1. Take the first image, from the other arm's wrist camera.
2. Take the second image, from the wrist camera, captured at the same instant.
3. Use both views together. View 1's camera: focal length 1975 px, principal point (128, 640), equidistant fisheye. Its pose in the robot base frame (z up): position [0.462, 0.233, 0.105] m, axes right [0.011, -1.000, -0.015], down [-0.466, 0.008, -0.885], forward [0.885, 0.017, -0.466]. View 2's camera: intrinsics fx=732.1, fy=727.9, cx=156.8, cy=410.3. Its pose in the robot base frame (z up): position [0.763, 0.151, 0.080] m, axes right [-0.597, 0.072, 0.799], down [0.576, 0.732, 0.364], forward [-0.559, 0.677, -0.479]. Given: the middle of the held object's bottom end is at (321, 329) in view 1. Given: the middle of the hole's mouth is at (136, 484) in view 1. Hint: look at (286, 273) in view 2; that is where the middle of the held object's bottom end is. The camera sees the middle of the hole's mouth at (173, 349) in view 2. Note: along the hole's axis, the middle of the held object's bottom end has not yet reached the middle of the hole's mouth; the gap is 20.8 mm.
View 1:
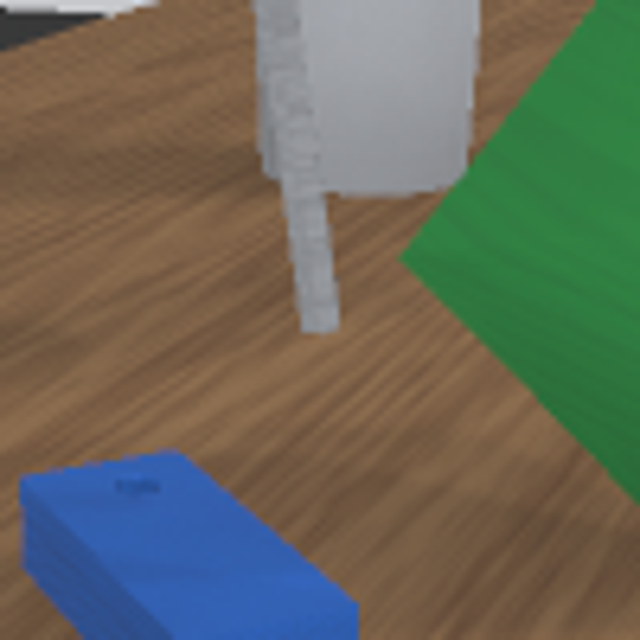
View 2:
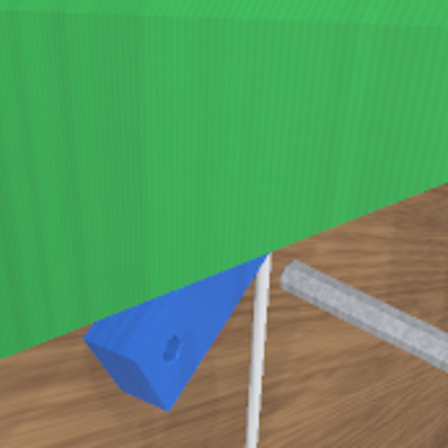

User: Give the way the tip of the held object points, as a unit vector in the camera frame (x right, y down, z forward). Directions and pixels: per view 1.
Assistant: [0.16, 0.90, 0.41]
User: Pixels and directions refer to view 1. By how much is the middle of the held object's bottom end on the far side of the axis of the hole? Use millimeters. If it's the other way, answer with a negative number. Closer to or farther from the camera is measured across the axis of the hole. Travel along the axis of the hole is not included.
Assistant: -3
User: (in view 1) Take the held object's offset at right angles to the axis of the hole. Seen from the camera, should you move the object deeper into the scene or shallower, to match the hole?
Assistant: Deeper
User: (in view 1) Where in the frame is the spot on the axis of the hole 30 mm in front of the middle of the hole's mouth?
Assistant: (133, 241)
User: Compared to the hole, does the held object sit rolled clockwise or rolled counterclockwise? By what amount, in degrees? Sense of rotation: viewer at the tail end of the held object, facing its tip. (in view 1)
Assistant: Unclear from this view: somewhere between 21 deg clockwise and 10 deg counterclockwise. I'd look again from closer, or from another side.
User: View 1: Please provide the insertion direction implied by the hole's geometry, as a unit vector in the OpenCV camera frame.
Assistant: [0.01, 0.88, 0.47]
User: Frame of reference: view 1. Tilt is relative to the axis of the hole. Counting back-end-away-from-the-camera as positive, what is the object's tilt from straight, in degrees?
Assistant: 3 degrees
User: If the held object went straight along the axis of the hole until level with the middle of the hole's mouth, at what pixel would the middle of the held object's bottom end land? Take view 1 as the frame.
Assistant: (317, 497)
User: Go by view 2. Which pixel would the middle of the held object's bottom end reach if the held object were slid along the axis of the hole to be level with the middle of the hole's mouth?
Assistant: (180, 240)
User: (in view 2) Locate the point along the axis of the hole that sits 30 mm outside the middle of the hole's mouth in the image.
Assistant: (316, 406)
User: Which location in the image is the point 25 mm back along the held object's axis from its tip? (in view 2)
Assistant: (431, 344)
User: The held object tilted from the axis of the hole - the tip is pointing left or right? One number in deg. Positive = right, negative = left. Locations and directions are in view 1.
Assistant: 8
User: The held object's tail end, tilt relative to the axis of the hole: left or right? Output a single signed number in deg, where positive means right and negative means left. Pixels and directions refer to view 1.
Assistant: -8
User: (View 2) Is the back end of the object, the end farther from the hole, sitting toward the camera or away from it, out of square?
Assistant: Away from it
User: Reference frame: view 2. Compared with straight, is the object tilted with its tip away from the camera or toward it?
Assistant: It's tilted with its tip toward the camera.
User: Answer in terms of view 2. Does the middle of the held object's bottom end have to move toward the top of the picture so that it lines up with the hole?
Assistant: no
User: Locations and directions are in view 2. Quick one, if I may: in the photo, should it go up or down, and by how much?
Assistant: Down, 19 mm
